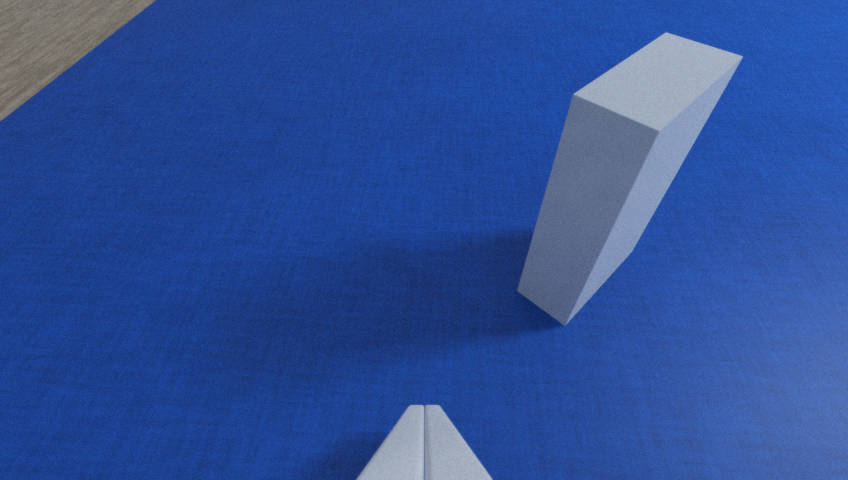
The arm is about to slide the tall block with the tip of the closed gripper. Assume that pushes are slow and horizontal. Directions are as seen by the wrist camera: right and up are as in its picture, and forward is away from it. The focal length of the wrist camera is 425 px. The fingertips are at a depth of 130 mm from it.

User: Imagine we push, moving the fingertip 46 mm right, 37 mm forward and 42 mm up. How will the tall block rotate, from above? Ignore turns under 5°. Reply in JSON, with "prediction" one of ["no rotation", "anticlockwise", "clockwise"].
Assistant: {"prediction": "clockwise"}
